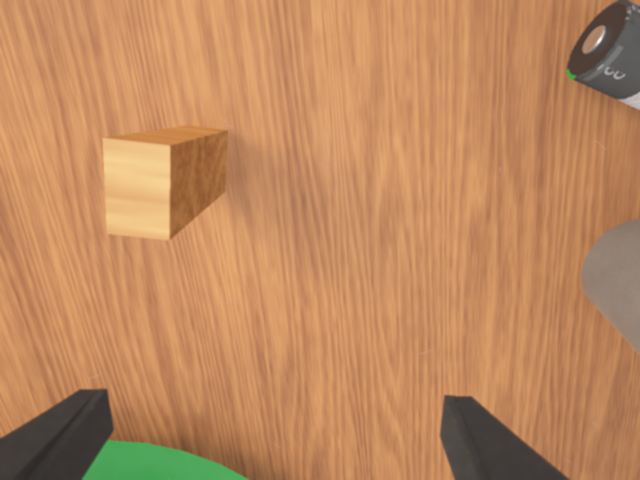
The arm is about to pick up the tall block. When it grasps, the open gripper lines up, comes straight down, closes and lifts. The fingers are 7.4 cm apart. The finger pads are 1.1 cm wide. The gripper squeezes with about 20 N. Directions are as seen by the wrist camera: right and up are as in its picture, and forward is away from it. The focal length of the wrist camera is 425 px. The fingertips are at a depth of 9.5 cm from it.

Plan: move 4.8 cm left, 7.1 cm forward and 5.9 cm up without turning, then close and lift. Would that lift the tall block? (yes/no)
yes

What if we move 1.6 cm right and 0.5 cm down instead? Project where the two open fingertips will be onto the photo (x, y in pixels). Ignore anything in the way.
(180, 433) and (510, 439)

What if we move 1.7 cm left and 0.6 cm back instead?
(18, 419) and (368, 426)
